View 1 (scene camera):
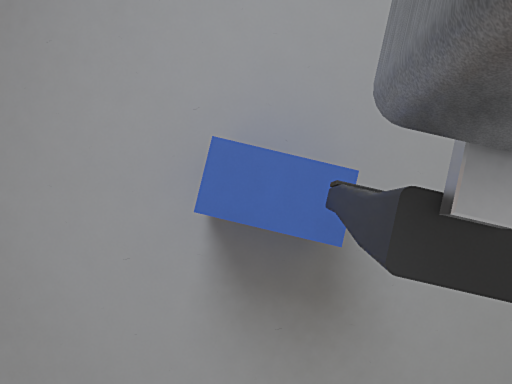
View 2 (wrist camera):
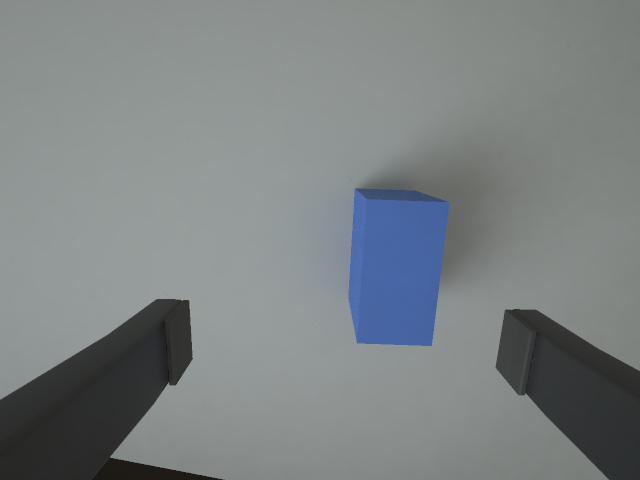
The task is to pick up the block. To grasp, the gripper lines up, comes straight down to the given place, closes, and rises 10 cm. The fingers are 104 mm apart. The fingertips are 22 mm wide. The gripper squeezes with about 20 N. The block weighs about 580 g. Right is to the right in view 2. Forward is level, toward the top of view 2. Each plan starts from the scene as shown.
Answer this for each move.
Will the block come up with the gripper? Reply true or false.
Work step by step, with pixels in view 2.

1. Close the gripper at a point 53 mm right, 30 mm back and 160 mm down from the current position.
Open fingertips: [333, 268] and [462, 272]
Their height above the table: 77 mm
Way in: clear.
The fingers overlap it by 16 mm from their tips.
Width at the pads: 59 mm
Once gripped, the pads press on it head-on.
Weight: about 580 g
Center of mass: [389, 259], 1 mm horizontally from the middle of where it's gripped
The pads can hold that.
Answer: true

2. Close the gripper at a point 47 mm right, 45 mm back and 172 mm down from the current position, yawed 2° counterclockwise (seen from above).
Open fingertips: [325, 282] and [447, 282]
Their height above the table: 65 mm
Way in: clear.
The fingers overlap it by 28 mm from their tips.
Width at the pads: 60 mm
Once gripped, the pads press on it head-on.
Weight: about 580 g
Center of mass: [389, 259], 15 mm horizontally from the middle of where it's gripped
The pads can hold that.
Answer: true

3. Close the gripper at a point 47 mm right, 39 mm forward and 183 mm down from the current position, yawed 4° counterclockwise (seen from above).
Open fingertips: [325, 184] and [452, 180]
Their height above the table: 54 mm
Way in: clear.
The fingers overlap it by 39 mm from their tips.
They meet a corner or a slope.
That's too steep for friction to hold.
Answer: false

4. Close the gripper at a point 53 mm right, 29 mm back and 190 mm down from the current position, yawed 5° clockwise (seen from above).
Open fingertips: [332, 252] and [447, 264]
Their height above the table: 47 mm
Way in: clear.
The fingers overlap it by 46 mm from their tips.
Width at the pads: 61 mm
Once gripped, the pads press on it about 5° from head-on.
Weight: about 580 g
Center of mass: [389, 259], 2 mm horizontally from the middle of where it's gripped
The pads can hold that.
Answer: true

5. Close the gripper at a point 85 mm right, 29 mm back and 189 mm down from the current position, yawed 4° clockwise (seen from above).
Open fingertips: [368, 253] and [485, 264]
Their height above the table: 48 mm
Way in: a finger hits the block at [372, 281].
Answer: false

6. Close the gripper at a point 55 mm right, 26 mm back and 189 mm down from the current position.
Open fingertips: [333, 254] and [451, 257]
Their height above the table: 48 mm
Way in: clear.
The fingers overlap it by 45 mm from their tips.
Width at the pads: 60 mm
Once gripped, the pads press on it head-on.
Weight: about 580 g
Center of mass: [389, 259], 4 mm horizontally from the middle of where it's gripped
The pads can hold that.
Answer: true

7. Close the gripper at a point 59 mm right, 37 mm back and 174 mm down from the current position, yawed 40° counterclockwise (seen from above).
Open fingertips: [351, 307] and [451, 235]
Their height above the table: 63 mm
Way in: a finger hits the block at [360, 334].
Answer: false

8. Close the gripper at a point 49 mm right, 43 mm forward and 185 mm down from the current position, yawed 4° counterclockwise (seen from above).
Open fingertips: [328, 179] and [453, 174]
Their height above the table: 52 mm
Way in: clear.
Between the pads: nothing. They close 2 mm to the side of it.
Answer: false
